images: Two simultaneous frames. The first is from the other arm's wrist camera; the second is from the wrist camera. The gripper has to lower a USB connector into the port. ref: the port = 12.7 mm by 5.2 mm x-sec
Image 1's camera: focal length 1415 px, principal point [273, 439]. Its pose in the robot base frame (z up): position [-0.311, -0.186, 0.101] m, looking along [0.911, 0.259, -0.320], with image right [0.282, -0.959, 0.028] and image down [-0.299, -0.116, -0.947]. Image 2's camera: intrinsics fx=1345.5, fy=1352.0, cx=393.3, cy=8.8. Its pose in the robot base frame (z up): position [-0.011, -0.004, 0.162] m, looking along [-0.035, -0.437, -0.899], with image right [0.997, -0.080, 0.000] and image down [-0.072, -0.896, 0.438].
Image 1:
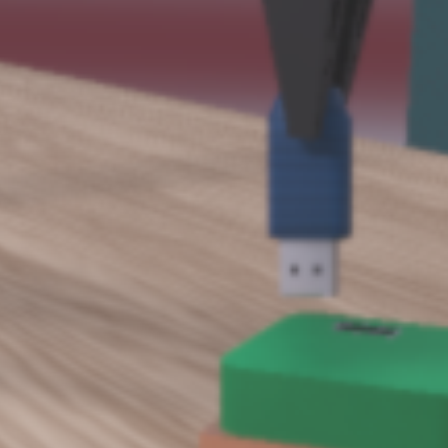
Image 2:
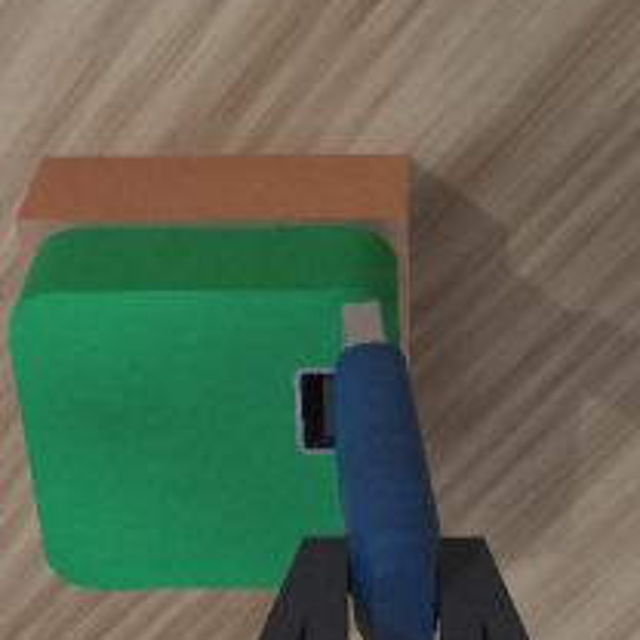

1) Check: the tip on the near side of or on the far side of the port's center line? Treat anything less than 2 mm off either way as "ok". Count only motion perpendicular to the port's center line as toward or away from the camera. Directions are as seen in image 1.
Far side
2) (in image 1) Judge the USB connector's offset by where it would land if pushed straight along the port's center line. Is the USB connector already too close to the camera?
No
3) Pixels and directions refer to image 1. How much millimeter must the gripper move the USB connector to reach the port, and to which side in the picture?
12.3 mm to the right
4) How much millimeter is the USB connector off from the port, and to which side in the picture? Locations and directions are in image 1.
12.3 mm to the left
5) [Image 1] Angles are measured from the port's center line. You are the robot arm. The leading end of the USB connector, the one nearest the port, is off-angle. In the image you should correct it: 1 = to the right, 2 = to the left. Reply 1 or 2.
2
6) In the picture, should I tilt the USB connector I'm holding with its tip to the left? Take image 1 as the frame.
Yes
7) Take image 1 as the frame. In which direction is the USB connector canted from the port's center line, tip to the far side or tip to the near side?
Near side
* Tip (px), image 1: [309, 296]
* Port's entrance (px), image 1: [366, 329]
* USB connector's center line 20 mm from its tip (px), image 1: [309, 200]
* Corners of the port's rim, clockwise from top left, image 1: [333, 328], [341, 323], [399, 330], [392, 335]
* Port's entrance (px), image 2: [322, 411]
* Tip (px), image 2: [360, 343]
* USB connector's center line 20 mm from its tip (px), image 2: [378, 454]
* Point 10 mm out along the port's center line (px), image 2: [318, 469]
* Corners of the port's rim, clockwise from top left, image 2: [299, 373], [340, 372], [343, 448], [303, 449]
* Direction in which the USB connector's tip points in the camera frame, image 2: [-0.11, -0.36, 0.93]
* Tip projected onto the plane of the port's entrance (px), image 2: [361, 320]
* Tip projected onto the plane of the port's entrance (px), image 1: [308, 316]
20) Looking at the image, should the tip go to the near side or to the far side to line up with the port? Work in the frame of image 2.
Far side
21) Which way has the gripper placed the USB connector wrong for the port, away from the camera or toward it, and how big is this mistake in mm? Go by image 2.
Toward the camera, 14.9 mm.
